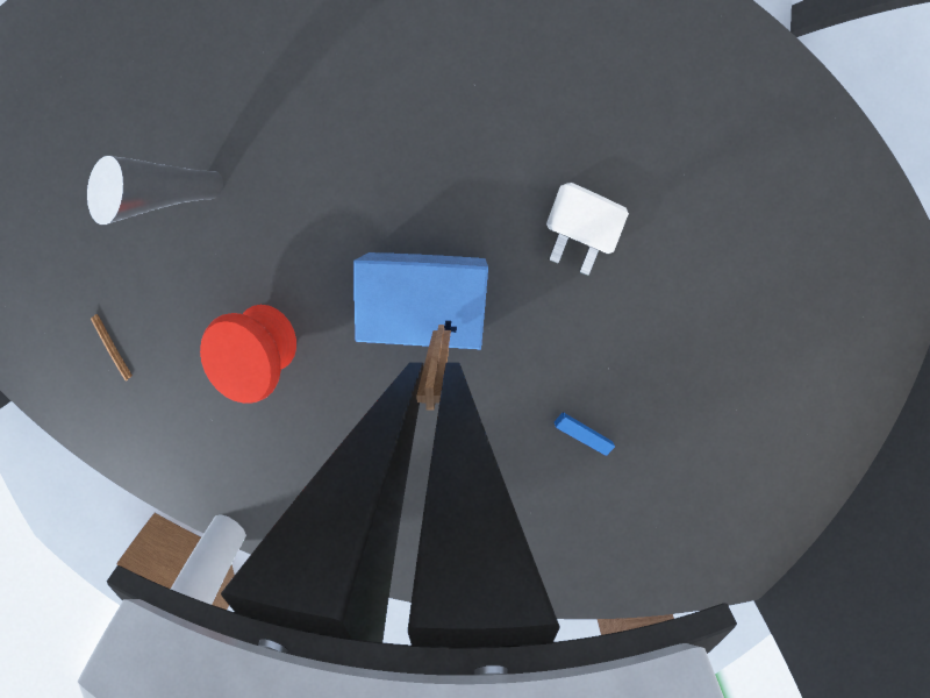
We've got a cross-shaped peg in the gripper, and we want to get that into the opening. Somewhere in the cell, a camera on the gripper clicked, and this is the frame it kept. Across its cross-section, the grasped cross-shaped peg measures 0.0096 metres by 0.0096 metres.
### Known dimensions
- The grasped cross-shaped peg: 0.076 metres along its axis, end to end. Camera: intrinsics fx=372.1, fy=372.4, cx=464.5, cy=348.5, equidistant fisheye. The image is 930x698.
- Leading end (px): [441, 332]
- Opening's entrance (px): [447, 329]
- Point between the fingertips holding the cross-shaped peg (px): [434, 370]
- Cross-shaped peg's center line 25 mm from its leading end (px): [438, 349]
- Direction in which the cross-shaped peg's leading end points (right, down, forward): [0.00, -0.37, 0.93]
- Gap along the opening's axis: 6.8 mm
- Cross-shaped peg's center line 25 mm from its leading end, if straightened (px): [438, 349]
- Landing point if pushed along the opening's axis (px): [442, 328]
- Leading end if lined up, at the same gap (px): [447, 332]
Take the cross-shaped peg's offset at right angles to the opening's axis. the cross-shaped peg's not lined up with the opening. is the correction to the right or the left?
to the right
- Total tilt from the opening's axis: 0.1 deg
